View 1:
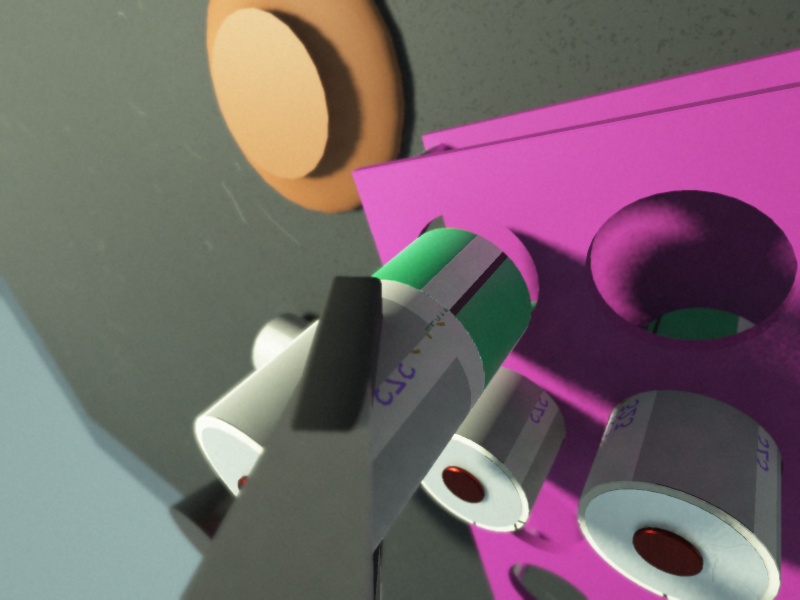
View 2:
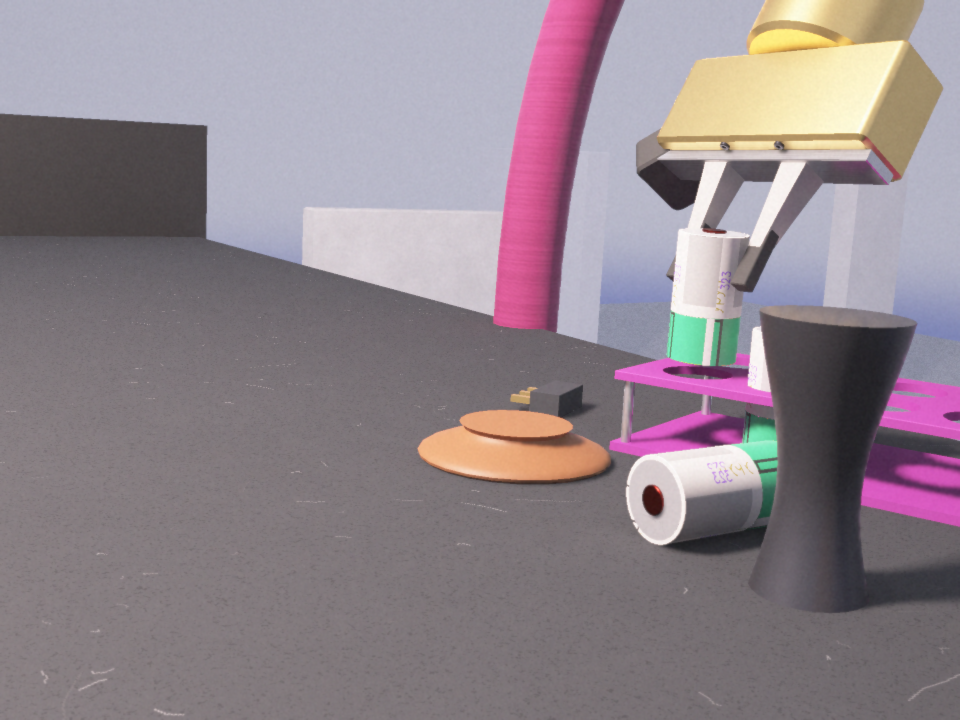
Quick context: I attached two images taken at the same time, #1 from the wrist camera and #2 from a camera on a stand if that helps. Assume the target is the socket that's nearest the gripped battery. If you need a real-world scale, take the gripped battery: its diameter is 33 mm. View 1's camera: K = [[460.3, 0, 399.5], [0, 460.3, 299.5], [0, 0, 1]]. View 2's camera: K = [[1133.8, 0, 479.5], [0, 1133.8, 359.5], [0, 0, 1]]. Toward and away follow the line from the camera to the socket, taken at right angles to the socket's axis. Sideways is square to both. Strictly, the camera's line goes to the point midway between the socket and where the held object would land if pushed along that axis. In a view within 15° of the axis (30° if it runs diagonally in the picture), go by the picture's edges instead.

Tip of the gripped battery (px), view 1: [464, 291]
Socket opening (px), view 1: [471, 276]
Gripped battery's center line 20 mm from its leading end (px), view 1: [417, 341]
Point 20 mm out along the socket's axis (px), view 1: [430, 319]
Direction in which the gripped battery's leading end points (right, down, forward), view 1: [0.57, -0.53, 0.63]
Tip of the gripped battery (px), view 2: [700, 358]
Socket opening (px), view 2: [697, 372]
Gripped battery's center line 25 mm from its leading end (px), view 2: [706, 307]
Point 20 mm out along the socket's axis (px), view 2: [701, 331]
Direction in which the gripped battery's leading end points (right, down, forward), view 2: [-0.06, 0.97, 0.22]
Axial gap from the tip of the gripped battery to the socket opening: 6.8 mm
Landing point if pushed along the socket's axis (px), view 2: [699, 372]
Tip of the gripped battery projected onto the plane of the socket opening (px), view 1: [476, 277]

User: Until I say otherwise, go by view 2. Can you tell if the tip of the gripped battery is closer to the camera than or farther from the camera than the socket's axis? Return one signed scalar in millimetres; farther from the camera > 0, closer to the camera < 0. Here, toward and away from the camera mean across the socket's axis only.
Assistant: 1.0

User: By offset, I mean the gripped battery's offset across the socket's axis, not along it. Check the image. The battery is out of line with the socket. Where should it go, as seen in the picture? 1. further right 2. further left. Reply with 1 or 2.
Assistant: 2

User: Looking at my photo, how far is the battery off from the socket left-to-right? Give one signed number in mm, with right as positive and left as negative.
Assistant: +1.0 mm

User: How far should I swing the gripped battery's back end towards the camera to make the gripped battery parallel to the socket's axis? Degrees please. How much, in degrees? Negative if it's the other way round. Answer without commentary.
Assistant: -3

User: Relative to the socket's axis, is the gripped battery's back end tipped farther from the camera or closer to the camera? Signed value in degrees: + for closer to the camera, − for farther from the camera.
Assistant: 3

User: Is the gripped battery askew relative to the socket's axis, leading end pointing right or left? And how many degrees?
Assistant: 1° left
